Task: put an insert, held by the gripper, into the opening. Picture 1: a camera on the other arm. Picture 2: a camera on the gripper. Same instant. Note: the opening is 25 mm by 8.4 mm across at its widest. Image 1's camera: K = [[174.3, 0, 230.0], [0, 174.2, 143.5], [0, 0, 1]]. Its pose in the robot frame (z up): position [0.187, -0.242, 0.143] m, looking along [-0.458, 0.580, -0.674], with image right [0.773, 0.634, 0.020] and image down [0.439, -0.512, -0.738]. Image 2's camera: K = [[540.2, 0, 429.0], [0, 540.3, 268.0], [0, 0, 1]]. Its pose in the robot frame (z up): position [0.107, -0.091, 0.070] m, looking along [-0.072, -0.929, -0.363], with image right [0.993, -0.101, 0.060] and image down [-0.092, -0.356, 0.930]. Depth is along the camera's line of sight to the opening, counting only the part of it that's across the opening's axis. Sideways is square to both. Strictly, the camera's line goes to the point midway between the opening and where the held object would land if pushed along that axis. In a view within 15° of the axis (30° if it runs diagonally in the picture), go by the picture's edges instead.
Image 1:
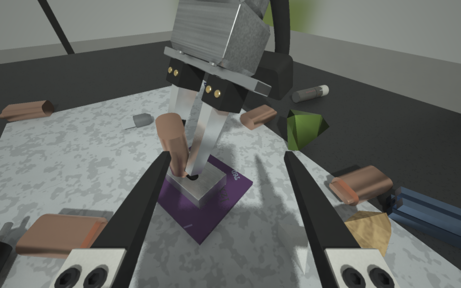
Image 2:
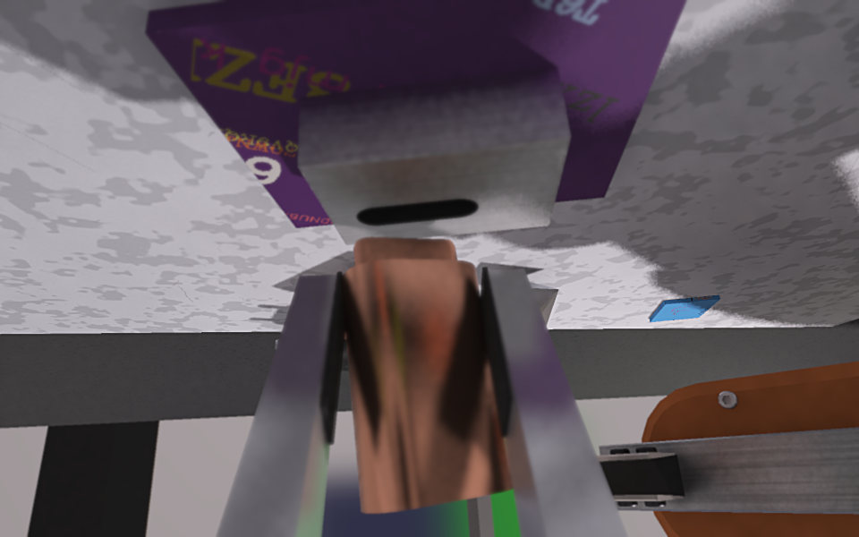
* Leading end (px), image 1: (181, 167)
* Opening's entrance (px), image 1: (187, 171)
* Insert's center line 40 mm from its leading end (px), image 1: (172, 134)
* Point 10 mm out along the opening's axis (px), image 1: (185, 164)
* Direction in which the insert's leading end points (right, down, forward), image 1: [-0.04, 0.68, 0.73]
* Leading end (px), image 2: (405, 242)
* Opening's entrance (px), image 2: (417, 212)
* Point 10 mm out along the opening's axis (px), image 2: (419, 258)
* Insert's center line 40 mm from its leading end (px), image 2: (432, 446)
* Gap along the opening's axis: 5 mm
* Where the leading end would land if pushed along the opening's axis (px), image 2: (404, 219)
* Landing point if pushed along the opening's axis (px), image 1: (182, 171)

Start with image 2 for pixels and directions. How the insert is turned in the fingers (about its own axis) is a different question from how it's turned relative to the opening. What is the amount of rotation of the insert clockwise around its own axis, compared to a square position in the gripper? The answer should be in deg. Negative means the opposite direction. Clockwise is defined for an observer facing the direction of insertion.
22

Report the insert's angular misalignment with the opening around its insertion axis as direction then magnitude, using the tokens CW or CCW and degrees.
CW 28

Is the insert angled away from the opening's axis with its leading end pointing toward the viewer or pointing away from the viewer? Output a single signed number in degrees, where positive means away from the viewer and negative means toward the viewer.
-3

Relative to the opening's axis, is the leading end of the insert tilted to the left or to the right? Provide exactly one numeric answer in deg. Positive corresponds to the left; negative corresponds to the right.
4

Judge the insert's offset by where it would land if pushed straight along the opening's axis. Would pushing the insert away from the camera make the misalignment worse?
Yes

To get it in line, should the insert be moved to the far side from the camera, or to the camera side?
To the camera side, 3 mm.

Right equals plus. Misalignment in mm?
-3 mm

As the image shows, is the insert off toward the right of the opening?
No
